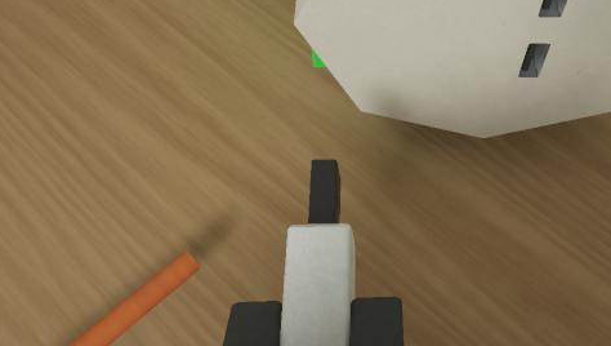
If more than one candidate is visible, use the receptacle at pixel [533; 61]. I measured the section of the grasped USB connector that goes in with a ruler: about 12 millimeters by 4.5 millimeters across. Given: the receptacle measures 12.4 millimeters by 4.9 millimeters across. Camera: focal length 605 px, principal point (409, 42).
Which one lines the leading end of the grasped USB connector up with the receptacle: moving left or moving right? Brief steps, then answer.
Leading end at (326, 169), receptacle at (533, 61)
Gap along the axis ≈ 28.1 mm
Pushed straight in, it lands at (332, 51)
Its miss has a component of 199.3 px left
Scale that way ≈ 4.56 px/mm
Offset = 199.3 / 4.56 = 43.7 mm
=> Right

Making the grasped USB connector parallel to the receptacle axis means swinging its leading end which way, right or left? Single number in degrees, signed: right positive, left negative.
-1

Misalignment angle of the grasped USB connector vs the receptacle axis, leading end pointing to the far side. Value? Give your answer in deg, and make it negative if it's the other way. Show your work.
Leading end at (326, 169)
20 mm back along its center line: (322, 284)
If it were straight, that would be at (321, 280)
The difference has a component of 6.9 px to the far side
At about 2.26 px/mm, that's 6.9 / 2.26 = 3.1 mm
Its tail end leans asin(3.1 / 20) = 9° that way, so its leading end points to the near side
=> -9

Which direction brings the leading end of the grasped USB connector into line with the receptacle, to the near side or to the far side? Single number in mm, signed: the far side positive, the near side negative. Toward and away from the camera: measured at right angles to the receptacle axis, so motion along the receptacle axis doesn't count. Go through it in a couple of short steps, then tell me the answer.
Leading end at (326, 169), receptacle at (533, 61)
Gap along the axis ≈ 28.1 mm
Pushed straight in, it lands at (332, 51)
Its miss has a component of 26.7 px to the near side
Scale that way ≈ 2.8 px/mm
Offset = 26.7 / 2.8 = 9.5 mm
=> 9.5

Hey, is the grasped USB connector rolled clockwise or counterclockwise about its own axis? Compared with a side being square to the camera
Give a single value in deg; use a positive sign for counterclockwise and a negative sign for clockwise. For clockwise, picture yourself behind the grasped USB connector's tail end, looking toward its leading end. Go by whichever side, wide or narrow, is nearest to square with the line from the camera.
5
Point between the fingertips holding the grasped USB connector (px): (319, 325)
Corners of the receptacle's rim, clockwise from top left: (528, 43), (551, 43), (538, 77), (517, 77)
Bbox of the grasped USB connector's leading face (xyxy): [311, 158, 341, 180]
